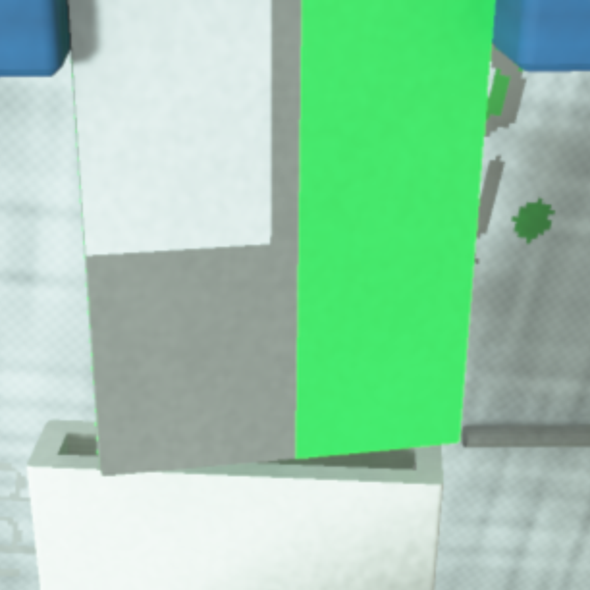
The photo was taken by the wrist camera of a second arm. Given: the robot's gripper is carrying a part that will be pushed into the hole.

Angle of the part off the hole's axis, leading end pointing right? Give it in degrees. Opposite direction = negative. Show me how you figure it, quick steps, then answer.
Leading end at [281, 453]
20 mm back along its center line: [283, 152]
If it were straight, that would be at [284, 157]
The difference has a component of 0.2 px left
At about 17.09 px/mm, that's 0.2 / 17.09 = 0.0 mm
Its back end leans asin(0.0 / 20) = 0° that way
=> 0
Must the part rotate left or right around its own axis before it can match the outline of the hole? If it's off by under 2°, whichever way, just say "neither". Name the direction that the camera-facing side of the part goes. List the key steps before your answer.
Across its leading end, its midline runs from [99, 470] to [454, 437]
Matched to the hole, that would run from [102, 447] to [464, 460]
So it's rolled about 16° right
=> Left
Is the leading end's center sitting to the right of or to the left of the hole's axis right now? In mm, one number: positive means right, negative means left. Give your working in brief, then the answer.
Leading end at [281, 453], hole at [237, 450]
Gap along the axis ≈ 2.5 mm
Pushed straight in, it lands at [281, 486]
Its miss has a component of 43.9 px right
Scale that way ≈ 14.52 px/mm
Offset = 43.9 / 14.52 = 3.0 mm
=> +3.0
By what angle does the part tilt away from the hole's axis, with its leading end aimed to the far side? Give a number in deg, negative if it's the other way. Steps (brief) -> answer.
If it were straight, the part would be seen about 60° from end-on
It's seen about 63° from end-on
Its back end leans 63 - 60 = 3° to the far side, so its leading end points to the near side
=> -3
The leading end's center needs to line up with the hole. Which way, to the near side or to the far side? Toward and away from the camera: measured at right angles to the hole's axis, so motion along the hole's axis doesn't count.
Far side
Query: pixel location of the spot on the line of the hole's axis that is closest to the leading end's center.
[236, 419]
